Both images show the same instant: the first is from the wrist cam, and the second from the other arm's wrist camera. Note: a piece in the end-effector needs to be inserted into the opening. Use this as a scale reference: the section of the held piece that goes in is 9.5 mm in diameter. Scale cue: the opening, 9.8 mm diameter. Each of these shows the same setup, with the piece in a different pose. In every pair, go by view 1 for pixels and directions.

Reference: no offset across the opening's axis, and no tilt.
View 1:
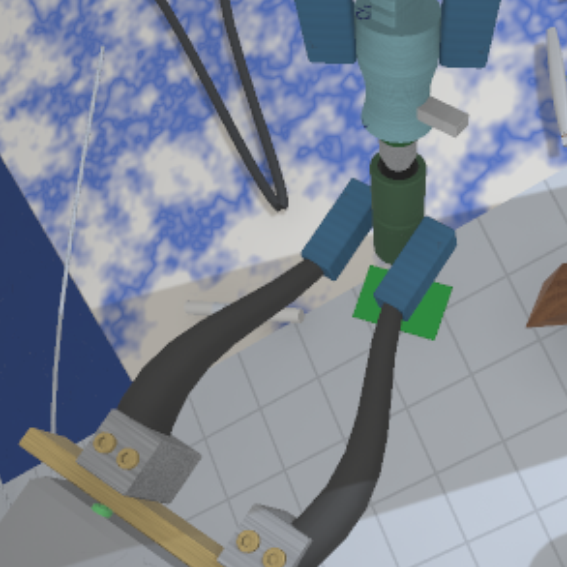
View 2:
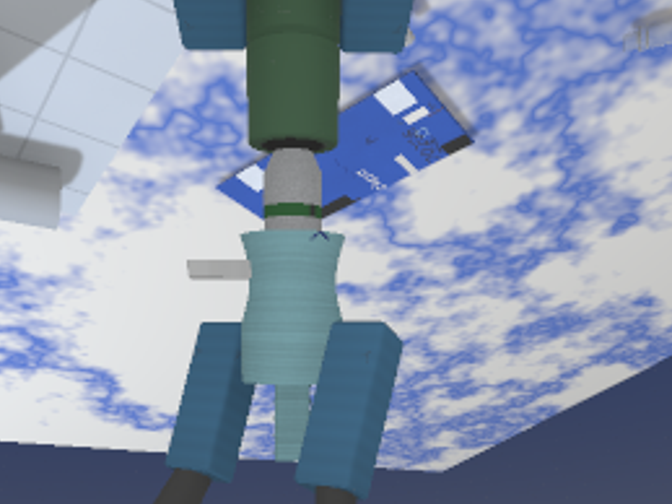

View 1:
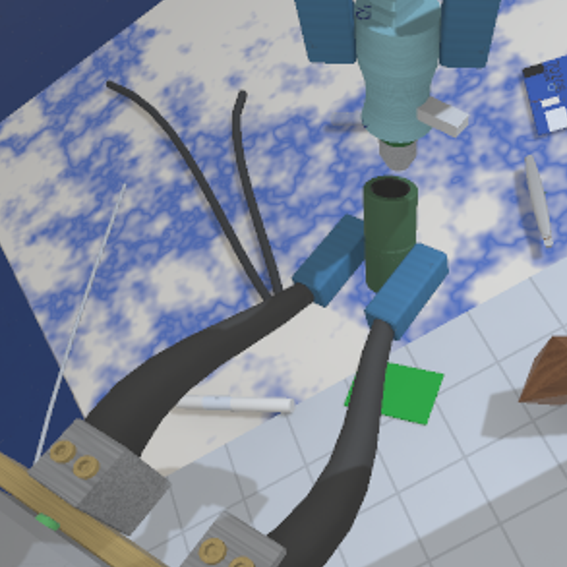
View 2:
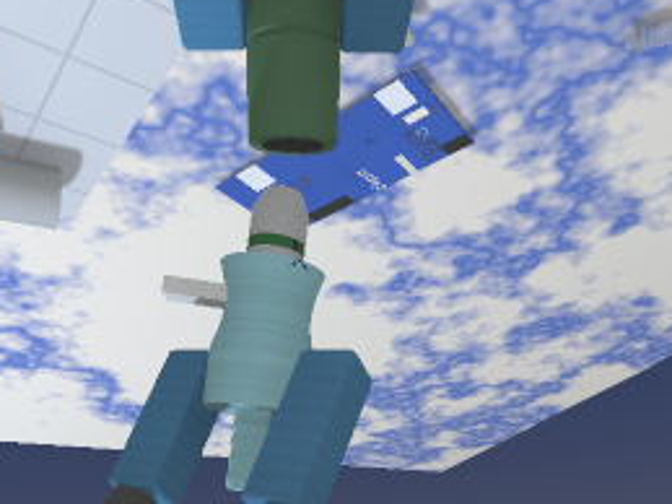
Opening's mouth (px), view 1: (390, 188)
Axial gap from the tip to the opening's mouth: 6.9 mm

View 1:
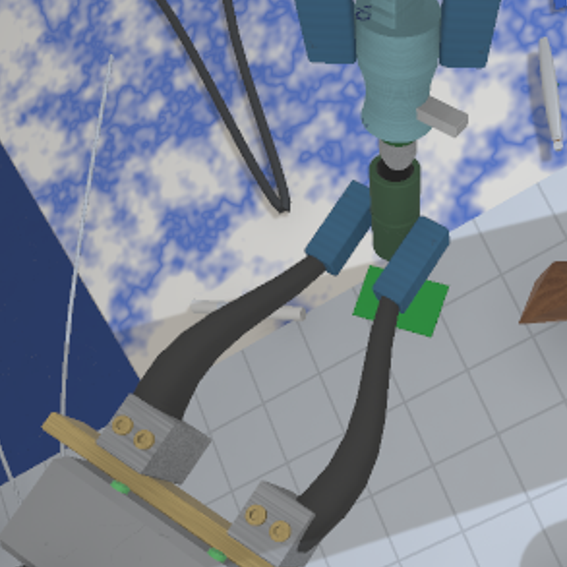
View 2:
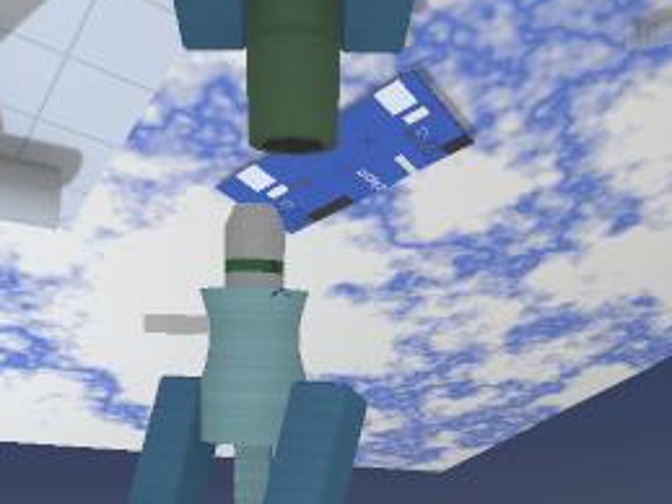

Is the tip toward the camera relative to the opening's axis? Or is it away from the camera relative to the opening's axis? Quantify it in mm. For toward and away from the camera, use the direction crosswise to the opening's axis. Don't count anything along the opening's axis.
Toward, 9.4 mm
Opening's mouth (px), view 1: (394, 168)
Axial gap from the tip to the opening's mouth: 10.0 mm

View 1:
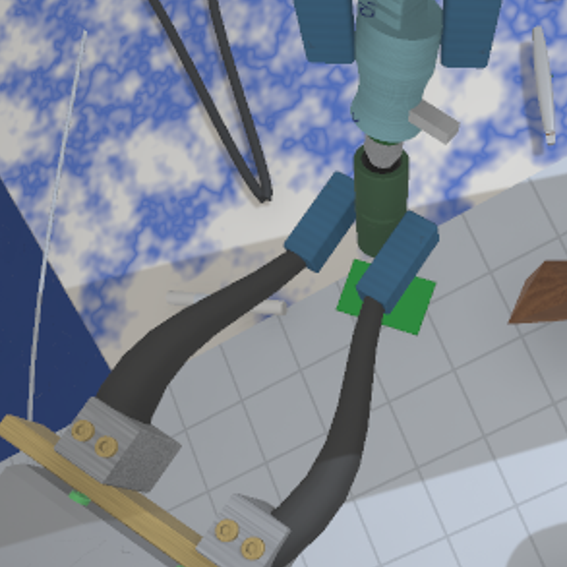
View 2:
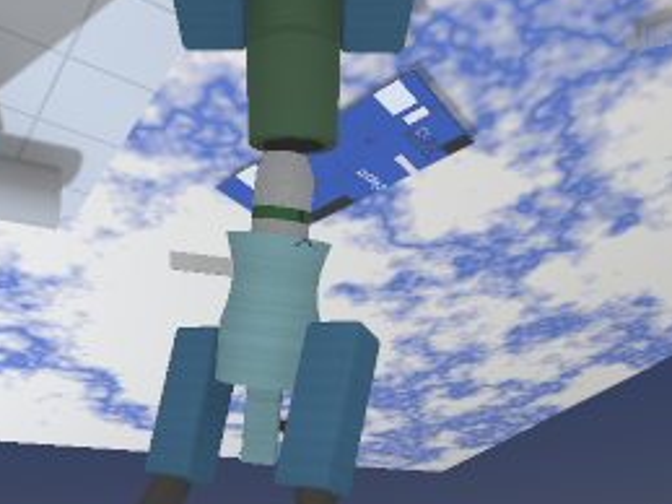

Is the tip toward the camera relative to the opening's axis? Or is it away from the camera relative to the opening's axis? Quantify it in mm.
Toward, 1.7 mm
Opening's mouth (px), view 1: (381, 159)
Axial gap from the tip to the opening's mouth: 1.5 mm

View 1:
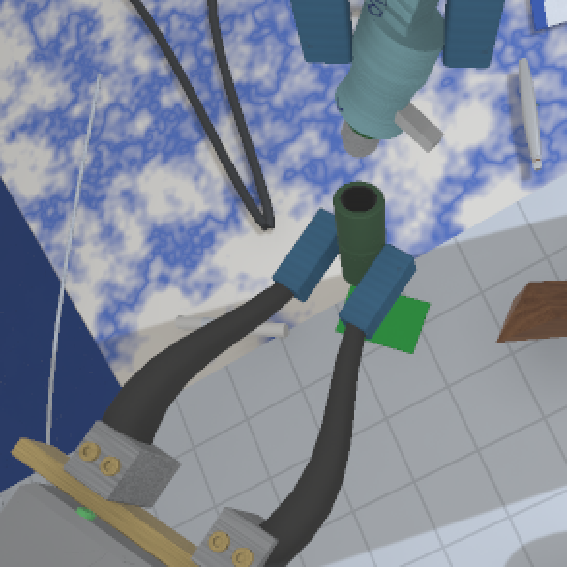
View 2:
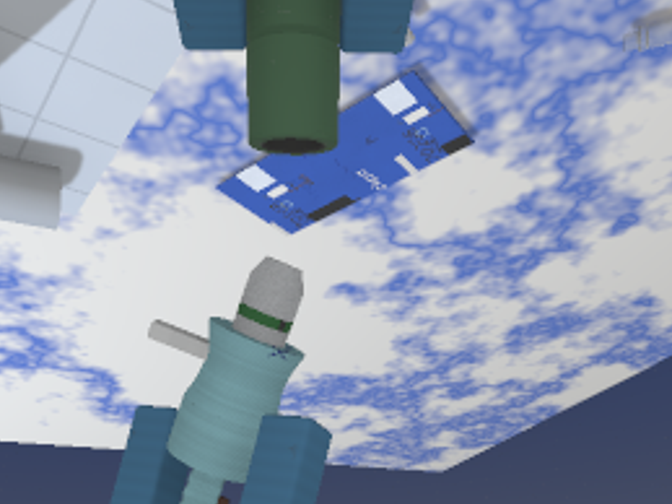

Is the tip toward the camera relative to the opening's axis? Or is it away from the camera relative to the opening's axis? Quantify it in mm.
Toward, 2.1 mm
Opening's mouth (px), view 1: (358, 198)
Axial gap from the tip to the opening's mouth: 17.8 mm
